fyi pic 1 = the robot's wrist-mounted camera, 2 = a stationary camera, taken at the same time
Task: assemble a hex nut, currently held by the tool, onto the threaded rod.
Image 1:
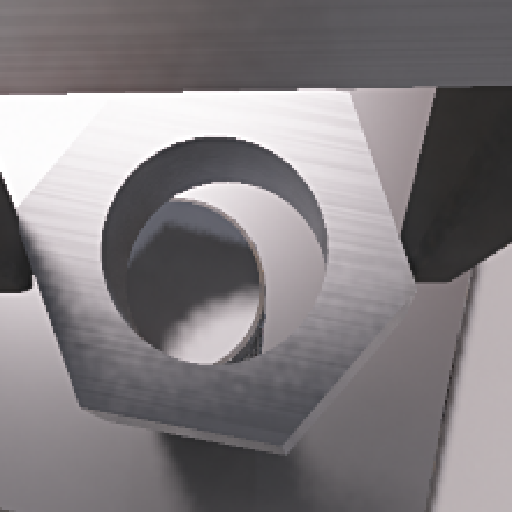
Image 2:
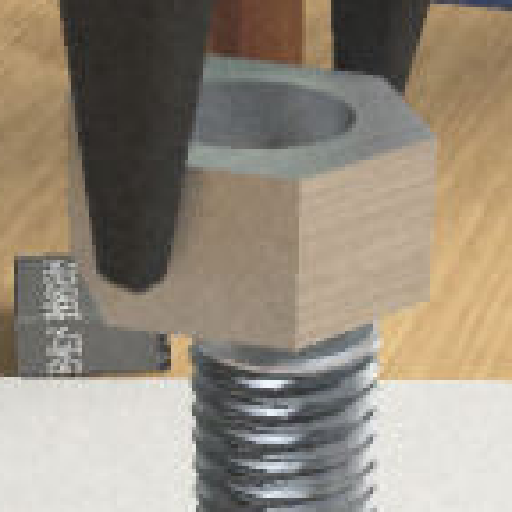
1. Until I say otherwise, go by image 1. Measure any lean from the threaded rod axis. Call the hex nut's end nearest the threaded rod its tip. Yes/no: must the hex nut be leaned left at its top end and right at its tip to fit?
no
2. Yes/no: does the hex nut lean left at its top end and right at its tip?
yes
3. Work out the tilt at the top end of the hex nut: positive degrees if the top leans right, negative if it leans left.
-3°
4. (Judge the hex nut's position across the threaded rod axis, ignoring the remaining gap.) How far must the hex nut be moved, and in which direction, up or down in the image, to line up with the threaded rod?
1 mm up
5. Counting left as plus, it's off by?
-6 mm
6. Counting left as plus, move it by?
6 mm
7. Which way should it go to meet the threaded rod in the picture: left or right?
Left
